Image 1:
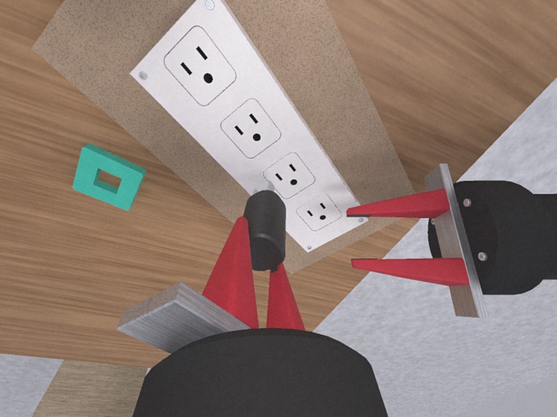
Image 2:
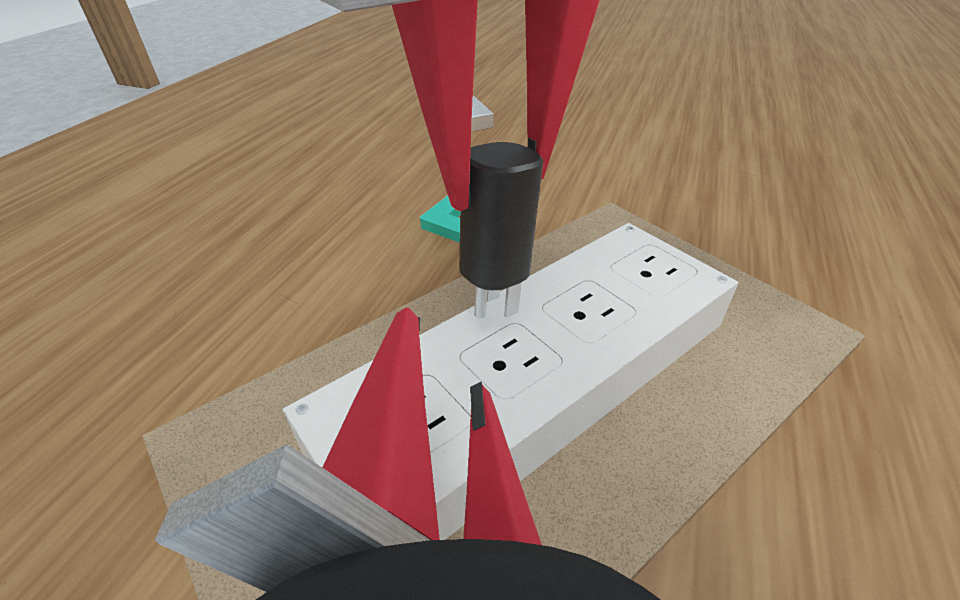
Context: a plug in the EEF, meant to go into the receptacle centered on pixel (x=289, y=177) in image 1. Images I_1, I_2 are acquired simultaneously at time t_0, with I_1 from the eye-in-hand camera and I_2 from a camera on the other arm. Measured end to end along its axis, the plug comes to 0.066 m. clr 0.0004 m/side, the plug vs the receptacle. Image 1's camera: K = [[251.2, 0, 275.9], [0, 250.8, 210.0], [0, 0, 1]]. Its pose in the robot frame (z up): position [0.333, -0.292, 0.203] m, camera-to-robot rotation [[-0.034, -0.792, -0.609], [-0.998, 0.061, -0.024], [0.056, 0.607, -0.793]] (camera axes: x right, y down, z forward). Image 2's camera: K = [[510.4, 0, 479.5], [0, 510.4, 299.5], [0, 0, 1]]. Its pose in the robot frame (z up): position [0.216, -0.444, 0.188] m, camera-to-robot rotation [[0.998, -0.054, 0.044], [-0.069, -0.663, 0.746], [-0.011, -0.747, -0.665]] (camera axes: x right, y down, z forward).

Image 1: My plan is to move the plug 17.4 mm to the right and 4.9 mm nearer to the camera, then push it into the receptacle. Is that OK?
Not yet. Swing the plug's back end 5.2° to the right and 3.9° further from the camera, pivoting on its leading end. Roll it 3.6° anticlockwise, as seen from its back end. Then make that move, and push it straight in.
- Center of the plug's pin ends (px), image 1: (268, 192)
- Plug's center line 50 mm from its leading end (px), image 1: (262, 235)
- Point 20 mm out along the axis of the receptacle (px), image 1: (292, 191)
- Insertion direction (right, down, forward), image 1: [-0.06, -0.61, 0.79]
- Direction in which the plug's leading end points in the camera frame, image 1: [0.04, -0.56, 0.83]
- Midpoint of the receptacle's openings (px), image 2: (510, 358)
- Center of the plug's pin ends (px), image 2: (491, 311)
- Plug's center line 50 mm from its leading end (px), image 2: (499, 198)
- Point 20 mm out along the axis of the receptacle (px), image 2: (512, 322)
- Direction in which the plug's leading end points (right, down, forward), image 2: [-0.04, 0.81, 0.59]
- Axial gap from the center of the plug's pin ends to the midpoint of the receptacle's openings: 10.6 mm
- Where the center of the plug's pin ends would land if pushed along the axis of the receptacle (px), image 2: (491, 329)
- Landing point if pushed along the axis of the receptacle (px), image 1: (267, 185)
